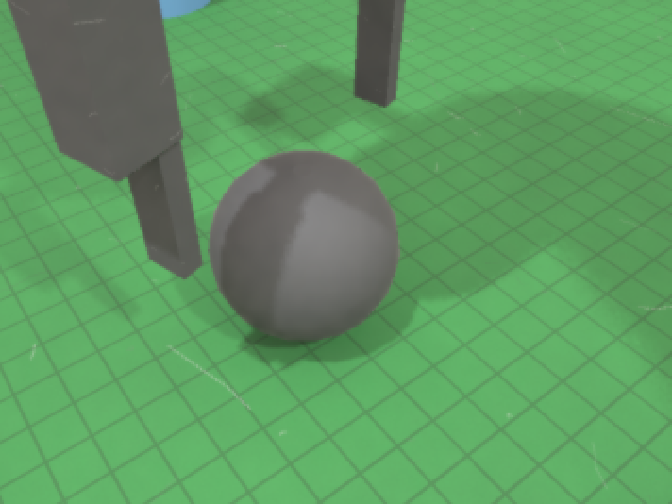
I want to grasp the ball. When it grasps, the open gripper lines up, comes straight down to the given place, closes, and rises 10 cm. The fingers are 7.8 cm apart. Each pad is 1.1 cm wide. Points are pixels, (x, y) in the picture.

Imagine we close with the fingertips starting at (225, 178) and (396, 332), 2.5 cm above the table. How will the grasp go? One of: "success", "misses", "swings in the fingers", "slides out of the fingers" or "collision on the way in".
success
